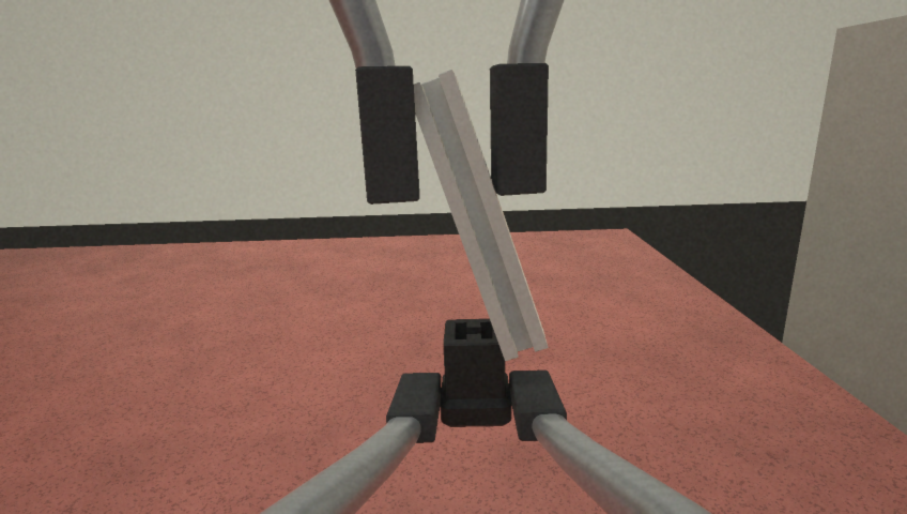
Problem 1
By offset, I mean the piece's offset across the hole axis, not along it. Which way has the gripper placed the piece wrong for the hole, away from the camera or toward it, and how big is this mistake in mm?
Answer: Toward the camera, 15 mm.

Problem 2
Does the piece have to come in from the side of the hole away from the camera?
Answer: No

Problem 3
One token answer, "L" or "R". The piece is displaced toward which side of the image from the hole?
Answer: R

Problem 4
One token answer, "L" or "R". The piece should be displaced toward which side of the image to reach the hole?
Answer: L

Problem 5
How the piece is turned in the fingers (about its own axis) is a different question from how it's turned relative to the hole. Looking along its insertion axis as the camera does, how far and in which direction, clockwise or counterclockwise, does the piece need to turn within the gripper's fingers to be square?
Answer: It needs to turn 15° counterclockwise in the fingers.

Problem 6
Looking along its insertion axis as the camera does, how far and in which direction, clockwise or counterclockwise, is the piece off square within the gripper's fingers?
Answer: It's 15° clockwise off square in the fingers.

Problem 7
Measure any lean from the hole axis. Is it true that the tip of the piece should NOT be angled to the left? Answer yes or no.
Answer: no

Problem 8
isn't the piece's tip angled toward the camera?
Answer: yes
